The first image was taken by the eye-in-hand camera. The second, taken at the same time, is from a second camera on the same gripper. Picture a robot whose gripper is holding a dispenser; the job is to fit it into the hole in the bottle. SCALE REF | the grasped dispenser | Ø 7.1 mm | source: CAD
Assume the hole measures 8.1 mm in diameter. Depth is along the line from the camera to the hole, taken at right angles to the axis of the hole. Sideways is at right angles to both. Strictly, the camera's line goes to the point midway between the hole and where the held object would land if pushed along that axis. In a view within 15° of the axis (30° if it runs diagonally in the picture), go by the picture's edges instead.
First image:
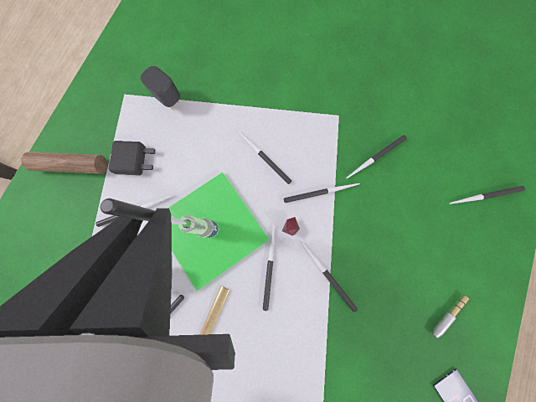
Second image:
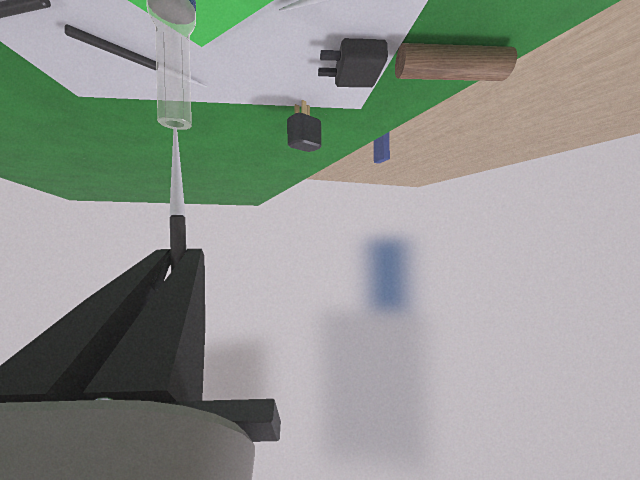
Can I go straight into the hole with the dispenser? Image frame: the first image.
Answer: Yes. It's lined up and straight, so push it straight in.
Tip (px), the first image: (186, 223)
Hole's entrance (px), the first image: (186, 223)
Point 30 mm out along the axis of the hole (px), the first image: (173, 220)
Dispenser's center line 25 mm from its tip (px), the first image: (174, 220)
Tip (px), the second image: (175, 127)
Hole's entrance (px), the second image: (175, 124)
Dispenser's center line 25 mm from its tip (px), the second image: (176, 178)
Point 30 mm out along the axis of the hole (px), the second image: (176, 185)
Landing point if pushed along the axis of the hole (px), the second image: (175, 124)
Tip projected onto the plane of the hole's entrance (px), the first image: (186, 223)
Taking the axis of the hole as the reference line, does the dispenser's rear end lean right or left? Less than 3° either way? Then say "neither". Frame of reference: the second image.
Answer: neither
